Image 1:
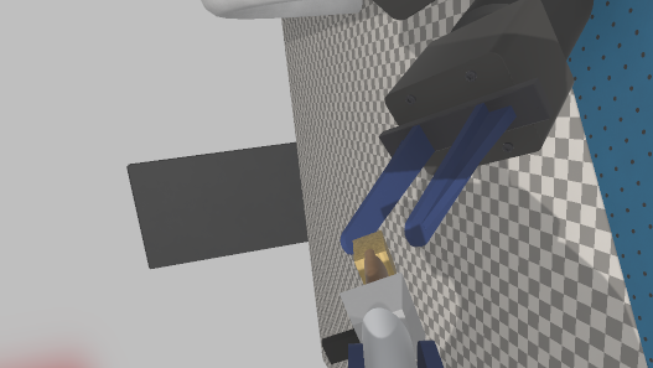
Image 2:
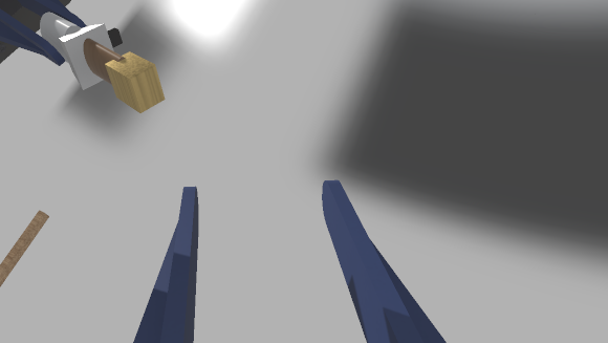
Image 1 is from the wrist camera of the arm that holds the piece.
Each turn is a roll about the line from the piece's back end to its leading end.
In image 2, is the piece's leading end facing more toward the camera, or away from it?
Toward

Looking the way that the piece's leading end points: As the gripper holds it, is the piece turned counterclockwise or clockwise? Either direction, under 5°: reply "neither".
Counterclockwise

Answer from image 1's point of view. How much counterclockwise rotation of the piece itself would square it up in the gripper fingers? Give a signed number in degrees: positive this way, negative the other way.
-18
